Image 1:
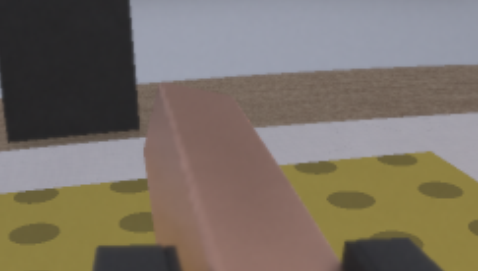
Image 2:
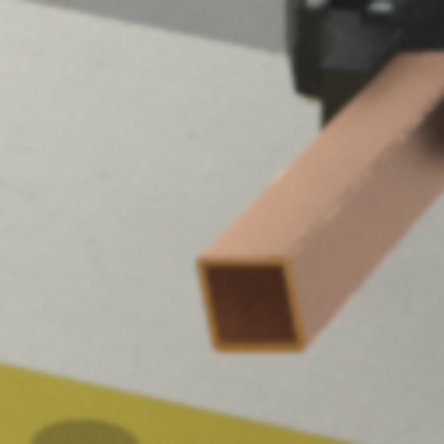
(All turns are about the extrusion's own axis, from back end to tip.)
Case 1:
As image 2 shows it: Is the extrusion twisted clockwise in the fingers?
no

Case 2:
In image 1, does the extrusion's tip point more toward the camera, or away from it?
away
